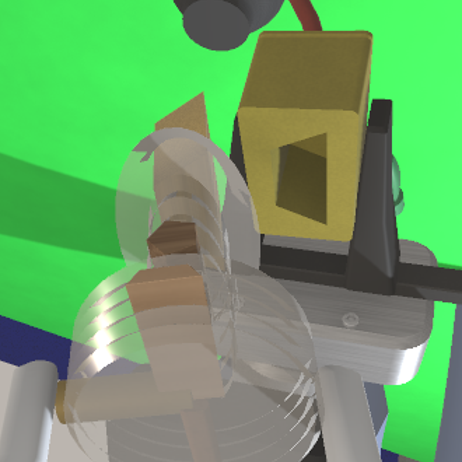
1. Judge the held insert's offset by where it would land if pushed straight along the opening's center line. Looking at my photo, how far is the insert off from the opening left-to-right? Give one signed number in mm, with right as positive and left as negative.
-27 mm
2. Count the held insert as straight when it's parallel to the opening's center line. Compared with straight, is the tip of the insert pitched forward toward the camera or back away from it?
The tip is pitched back away from the camera.
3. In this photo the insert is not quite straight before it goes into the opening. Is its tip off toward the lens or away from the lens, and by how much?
Away from the lens, 17°
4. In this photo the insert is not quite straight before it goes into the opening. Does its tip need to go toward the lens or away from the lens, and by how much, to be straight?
Toward the lens, 17°
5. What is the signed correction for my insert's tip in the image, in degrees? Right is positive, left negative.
13°
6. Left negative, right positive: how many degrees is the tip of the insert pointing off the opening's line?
-13°
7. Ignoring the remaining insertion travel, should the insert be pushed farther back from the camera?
Yes.
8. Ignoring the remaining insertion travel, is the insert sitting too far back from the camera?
No.
